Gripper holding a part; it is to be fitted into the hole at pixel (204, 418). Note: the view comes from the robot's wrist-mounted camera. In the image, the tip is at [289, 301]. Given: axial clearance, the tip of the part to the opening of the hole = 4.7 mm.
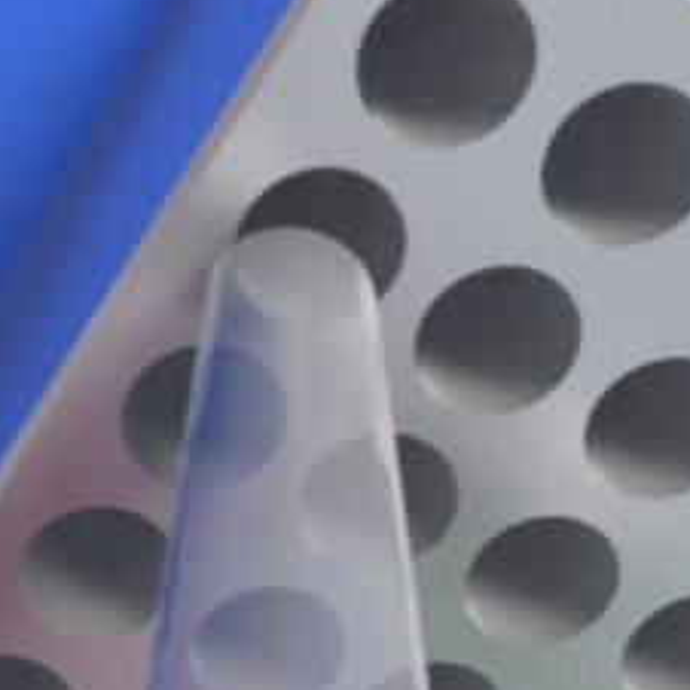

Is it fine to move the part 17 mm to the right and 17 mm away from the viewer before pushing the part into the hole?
No. That move goes the wrong way. Swing the part's tail end 12° to the right and 5° away from the viewer, pivoting on its tip. Move the part 17 mm to the left and 17 mm away from the viewer. Then slide it straight in.
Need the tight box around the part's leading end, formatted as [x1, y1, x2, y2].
[214, 233, 365, 367]
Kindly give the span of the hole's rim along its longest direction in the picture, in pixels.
168 px
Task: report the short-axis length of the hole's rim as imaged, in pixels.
144 px
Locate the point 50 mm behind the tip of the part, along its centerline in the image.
[286, 525]
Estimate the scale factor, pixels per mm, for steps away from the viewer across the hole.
5.9
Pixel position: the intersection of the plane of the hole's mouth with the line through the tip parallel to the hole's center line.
[282, 286]
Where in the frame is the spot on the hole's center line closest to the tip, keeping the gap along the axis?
[209, 436]
